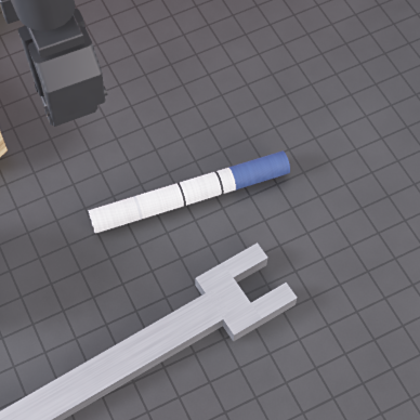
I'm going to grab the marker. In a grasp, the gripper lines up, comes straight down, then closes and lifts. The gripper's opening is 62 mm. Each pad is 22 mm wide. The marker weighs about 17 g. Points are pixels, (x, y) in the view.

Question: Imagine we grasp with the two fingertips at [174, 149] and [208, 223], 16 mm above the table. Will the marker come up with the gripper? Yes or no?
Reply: No
